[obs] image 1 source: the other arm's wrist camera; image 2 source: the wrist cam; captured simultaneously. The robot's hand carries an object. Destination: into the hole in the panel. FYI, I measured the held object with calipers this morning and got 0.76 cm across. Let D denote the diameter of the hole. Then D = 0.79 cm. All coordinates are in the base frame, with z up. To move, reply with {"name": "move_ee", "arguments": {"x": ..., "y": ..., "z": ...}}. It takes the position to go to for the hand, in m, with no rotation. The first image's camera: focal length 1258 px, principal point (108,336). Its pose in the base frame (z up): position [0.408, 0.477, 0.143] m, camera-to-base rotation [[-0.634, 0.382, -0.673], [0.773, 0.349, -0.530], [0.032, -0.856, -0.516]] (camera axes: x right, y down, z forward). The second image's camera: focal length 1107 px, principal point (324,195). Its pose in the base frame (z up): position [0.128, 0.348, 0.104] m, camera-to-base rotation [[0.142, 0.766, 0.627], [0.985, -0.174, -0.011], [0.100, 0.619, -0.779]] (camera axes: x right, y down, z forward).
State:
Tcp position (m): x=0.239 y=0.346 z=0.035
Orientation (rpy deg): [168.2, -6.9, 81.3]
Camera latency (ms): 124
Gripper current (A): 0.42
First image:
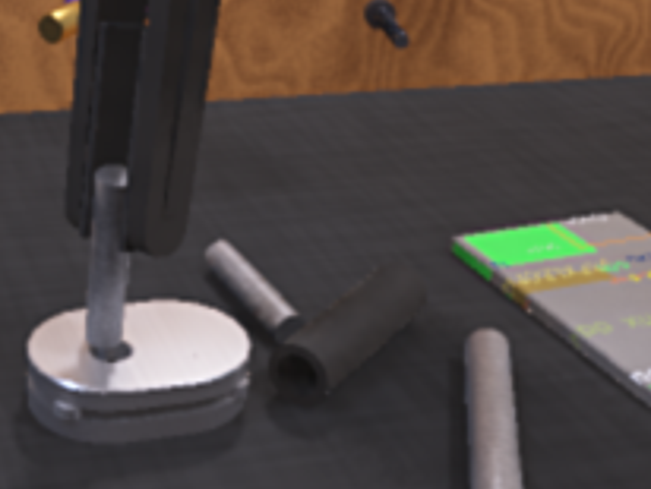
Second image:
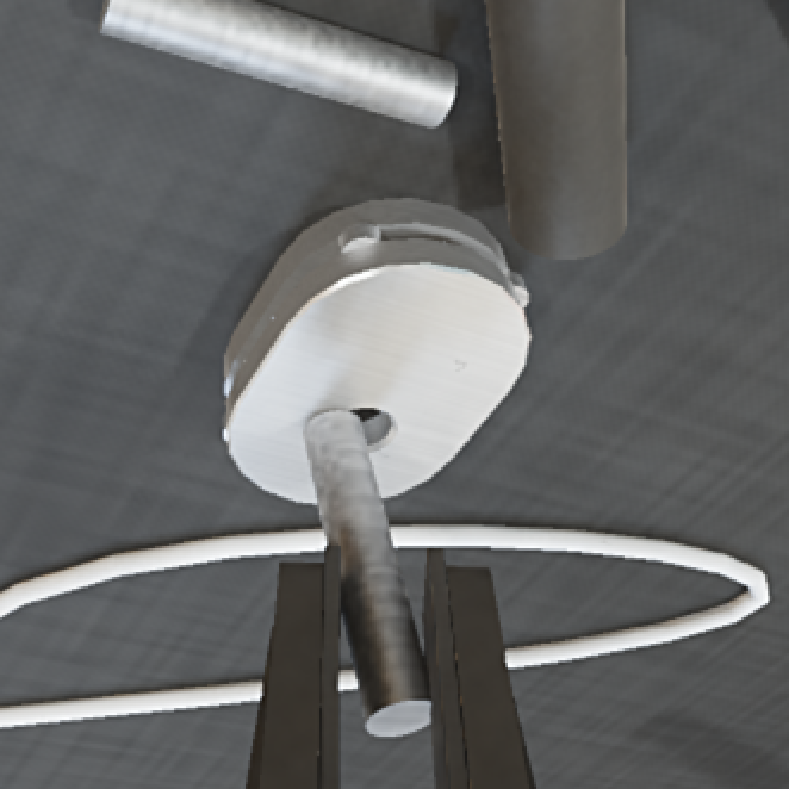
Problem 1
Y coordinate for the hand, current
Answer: 0.346 m
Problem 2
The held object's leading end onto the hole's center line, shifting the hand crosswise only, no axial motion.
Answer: {"name": "move_ee", "arguments": {"x": 0.241, "y": 0.350, "z": 0.035}}
